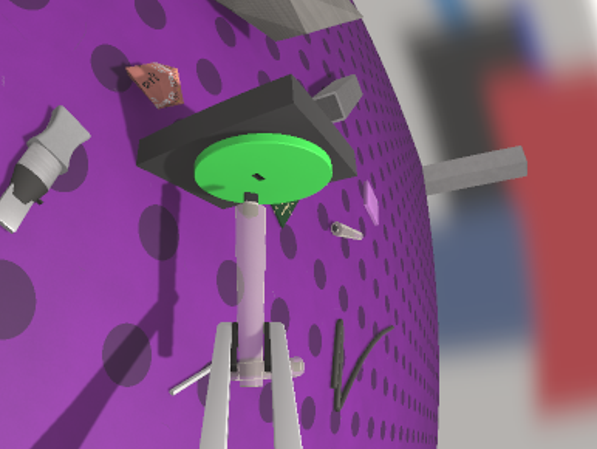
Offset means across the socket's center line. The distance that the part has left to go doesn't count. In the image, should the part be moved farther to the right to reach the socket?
Yes

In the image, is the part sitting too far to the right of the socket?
No

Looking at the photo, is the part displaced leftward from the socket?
Yes

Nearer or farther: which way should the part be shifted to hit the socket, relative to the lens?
Nearer
